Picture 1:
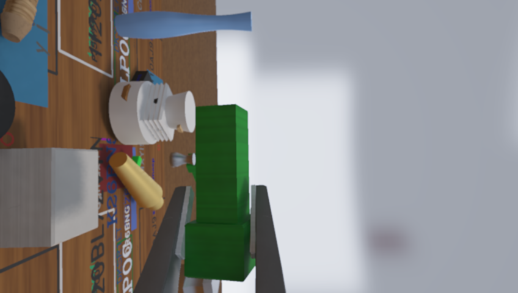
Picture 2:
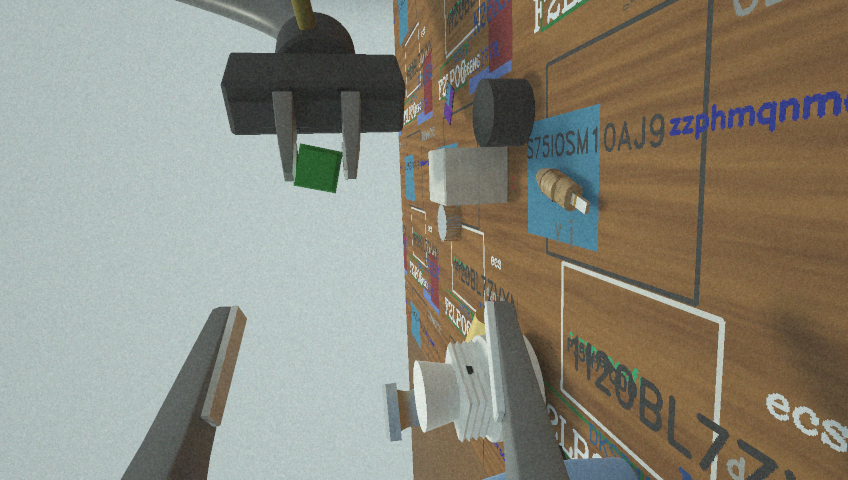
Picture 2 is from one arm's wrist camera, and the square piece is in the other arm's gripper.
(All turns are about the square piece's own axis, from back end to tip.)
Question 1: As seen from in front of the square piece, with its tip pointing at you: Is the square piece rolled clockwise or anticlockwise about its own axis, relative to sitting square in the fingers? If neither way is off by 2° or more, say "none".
Clockwise
